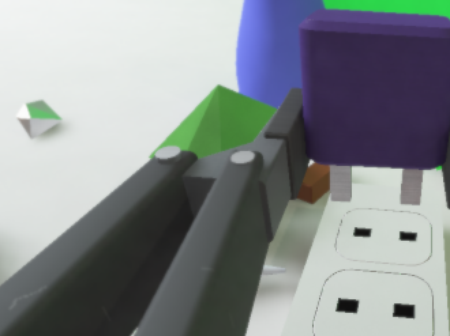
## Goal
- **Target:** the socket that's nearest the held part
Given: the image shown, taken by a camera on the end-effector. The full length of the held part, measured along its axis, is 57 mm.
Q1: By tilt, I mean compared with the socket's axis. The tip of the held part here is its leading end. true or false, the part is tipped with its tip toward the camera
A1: true

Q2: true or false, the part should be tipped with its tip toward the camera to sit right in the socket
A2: false

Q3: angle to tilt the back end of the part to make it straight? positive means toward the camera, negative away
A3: +4°

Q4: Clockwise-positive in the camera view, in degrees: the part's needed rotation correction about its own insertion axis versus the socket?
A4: 3°

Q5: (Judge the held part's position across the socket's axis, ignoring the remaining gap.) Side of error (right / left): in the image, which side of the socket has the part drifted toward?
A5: Left

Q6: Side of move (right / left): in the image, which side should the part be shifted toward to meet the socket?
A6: Right

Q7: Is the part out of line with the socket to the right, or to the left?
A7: left
